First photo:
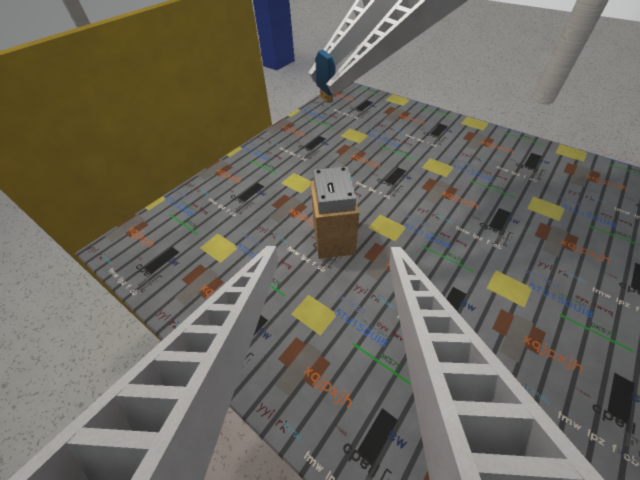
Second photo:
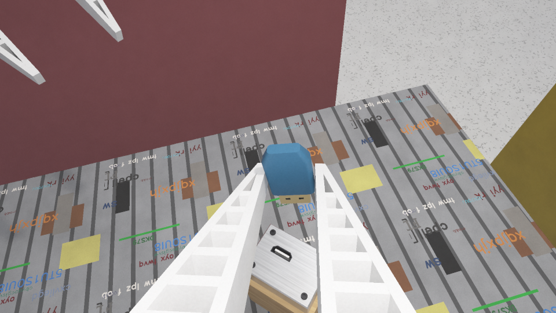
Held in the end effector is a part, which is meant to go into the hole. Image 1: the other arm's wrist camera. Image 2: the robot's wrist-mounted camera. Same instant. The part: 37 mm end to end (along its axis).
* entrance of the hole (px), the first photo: (330, 187)
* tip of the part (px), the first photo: (325, 99)
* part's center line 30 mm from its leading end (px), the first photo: (325, 63)
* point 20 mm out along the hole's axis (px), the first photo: (330, 171)
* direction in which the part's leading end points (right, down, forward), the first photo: [0.03, 0.53, 0.85]
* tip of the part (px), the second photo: (296, 199)
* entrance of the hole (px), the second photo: (281, 252)
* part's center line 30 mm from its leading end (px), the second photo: (286, 159)
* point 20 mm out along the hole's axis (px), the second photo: (280, 242)
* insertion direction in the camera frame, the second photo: [0.06, 0.58, 0.81]
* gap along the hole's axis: 86.7 mm
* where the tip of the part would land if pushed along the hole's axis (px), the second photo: (298, 259)
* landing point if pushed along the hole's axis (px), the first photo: (327, 180)

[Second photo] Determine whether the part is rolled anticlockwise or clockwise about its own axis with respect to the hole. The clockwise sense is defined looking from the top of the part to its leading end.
anticlockwise

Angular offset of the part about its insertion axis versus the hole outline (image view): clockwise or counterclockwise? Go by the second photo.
counterclockwise

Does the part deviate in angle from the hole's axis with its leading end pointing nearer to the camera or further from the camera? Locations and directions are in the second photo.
nearer

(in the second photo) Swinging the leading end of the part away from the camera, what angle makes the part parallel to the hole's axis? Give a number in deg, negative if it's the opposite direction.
5

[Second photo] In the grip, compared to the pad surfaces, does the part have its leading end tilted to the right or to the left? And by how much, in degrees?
right, 7°

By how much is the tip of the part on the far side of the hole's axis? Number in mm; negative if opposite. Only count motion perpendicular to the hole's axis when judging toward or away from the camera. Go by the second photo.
-5.9

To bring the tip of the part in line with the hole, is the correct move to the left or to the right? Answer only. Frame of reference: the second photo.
left

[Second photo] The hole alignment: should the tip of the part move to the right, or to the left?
left
